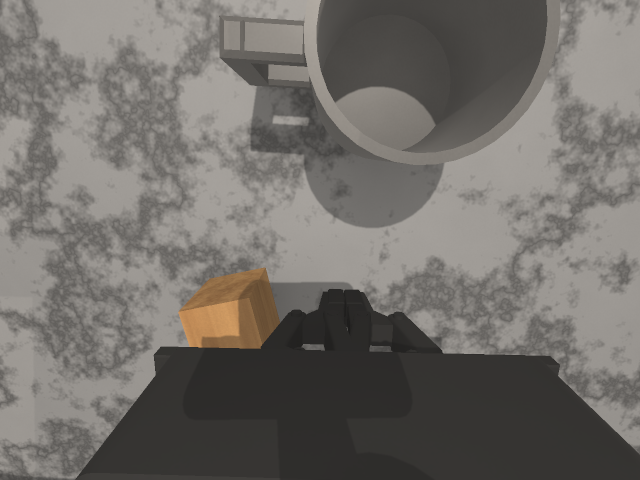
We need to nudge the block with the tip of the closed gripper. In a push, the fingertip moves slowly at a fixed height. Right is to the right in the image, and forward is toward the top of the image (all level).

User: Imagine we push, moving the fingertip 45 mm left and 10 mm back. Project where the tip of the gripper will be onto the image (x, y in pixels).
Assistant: (255, 318)

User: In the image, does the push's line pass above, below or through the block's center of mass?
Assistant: Through it

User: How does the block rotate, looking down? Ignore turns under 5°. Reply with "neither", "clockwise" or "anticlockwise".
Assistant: neither

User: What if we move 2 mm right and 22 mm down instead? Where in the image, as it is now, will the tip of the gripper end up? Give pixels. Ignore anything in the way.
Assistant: (345, 284)

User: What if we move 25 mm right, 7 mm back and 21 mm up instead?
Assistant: (401, 333)

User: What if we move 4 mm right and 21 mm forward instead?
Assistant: (351, 260)

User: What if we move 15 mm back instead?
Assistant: (342, 328)
